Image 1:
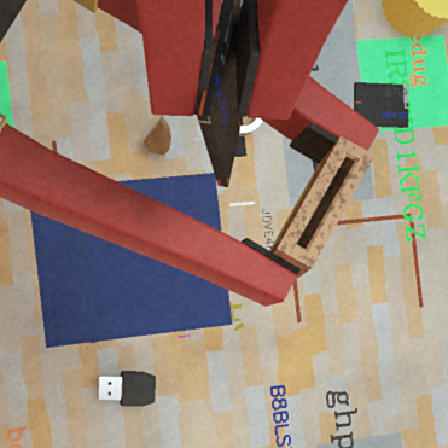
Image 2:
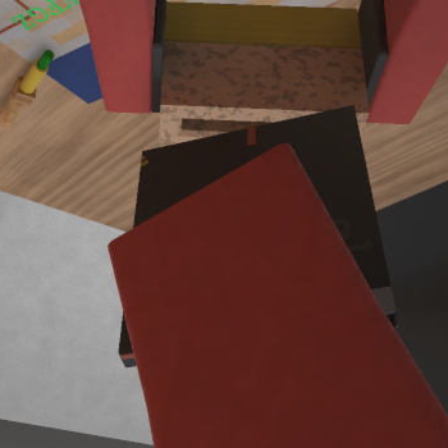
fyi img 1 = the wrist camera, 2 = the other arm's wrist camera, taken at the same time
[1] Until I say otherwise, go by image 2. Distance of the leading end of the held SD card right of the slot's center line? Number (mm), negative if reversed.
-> -1.8

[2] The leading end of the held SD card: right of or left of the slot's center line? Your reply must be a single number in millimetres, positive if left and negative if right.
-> 1.8

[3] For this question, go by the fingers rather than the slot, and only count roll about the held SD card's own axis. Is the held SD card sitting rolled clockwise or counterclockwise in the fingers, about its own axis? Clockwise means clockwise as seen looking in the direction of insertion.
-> Clockwise

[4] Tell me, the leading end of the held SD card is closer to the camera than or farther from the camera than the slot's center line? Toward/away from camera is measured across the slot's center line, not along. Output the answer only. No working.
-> Closer

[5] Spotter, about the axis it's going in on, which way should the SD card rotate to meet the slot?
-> Clockwise

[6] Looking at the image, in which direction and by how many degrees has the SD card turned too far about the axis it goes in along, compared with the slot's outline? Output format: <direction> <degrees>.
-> counterclockwise 18

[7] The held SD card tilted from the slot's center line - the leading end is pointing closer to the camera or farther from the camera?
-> Farther

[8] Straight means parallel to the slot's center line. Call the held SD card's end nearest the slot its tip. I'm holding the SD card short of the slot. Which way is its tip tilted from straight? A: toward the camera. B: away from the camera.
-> B
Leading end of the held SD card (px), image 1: [234, 131]
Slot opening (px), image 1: [326, 201]
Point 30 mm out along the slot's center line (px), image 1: [364, 163]
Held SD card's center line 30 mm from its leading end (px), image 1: [219, 55]
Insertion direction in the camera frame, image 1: [0.01, 0.12, 0.99]
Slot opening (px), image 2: [260, 130]
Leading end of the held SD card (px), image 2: [246, 135]
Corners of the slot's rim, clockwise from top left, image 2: [181, 121], [341, 128], [338, 139], [181, 133]
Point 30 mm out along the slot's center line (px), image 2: [264, 294]
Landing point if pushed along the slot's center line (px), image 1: [220, 167]

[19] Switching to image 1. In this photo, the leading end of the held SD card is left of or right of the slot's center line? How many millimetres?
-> Left, 24.5 mm

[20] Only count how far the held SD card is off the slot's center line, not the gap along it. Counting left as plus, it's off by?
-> 24.5 mm
